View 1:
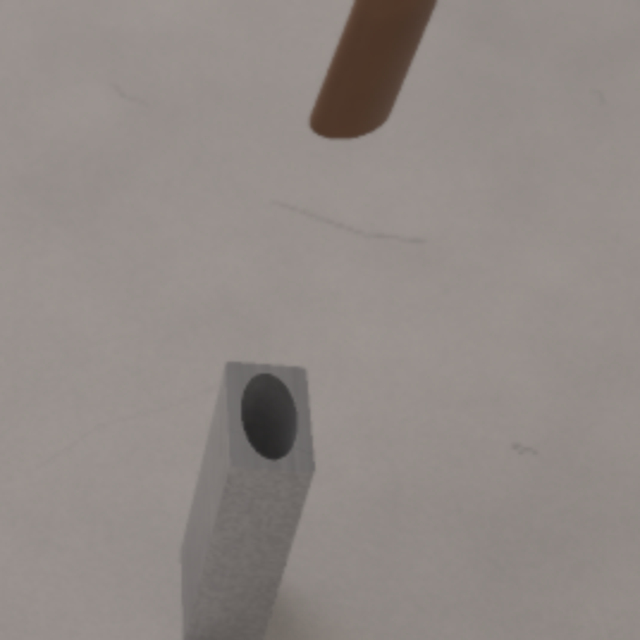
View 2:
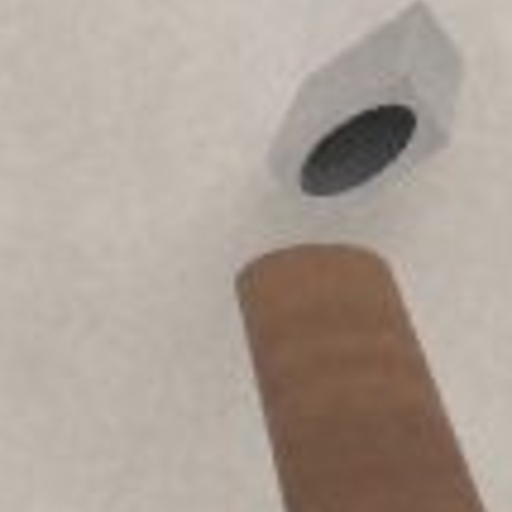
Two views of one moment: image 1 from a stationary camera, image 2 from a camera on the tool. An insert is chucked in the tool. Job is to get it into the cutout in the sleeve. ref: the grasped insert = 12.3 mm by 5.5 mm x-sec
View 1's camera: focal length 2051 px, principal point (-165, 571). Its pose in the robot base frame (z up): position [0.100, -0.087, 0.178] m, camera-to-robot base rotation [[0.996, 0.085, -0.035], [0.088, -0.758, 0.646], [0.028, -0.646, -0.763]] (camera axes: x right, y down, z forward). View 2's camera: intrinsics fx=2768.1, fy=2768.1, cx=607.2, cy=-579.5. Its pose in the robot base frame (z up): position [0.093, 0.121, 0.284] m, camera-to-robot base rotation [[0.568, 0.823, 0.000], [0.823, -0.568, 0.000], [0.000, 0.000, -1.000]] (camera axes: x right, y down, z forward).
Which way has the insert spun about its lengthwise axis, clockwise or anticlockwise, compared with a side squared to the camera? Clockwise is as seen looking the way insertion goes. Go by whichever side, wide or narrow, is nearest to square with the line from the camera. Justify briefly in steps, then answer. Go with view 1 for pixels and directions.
Across its tip, its midline runs from (323, 101) to (377, 128)
Square to the camera, that would run from (320, 104) to (380, 125)
So it's rolled about 18° clockwise
Answer: Clockwise
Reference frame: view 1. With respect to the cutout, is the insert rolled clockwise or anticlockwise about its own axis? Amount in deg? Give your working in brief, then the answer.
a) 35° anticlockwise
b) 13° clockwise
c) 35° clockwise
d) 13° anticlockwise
Across its tip, its midline runs from (323, 101) to (377, 128)
Matched to the cutout, that would run from (320, 108) to (380, 121)
So it's rolled about 35° clockwise
Answer: c
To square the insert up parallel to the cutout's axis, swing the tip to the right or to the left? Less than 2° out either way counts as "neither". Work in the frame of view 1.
Right
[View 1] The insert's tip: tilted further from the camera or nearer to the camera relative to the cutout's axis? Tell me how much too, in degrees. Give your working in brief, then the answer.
Tip at (350, 115)
10 mm back along its center line: (392, 11)
If it were straight, that would be at (376, 18)
The difference has a component of 12.1 px further from the camera
At about 6.72 px/mm, that's 12.1 / 6.72 = 1.8 mm
Its back end leans asin(1.8 / 10) = 10° that way, so its tip points nearer to the camera
Answer: 10° nearer
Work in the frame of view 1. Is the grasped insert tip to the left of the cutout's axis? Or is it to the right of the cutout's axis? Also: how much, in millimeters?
0.0 mm
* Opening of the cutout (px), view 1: (269, 415)
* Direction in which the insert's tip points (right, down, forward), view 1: [-0.19, 0.73, 0.65]
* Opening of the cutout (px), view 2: (357, 150)
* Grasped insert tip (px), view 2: (313, 278)
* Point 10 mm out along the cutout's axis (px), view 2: (347, 180)
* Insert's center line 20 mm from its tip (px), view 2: (342, 373)
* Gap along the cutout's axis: 37.7 mm
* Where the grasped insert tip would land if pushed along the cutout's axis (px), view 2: (357, 150)
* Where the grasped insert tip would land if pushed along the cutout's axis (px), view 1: (269, 416)
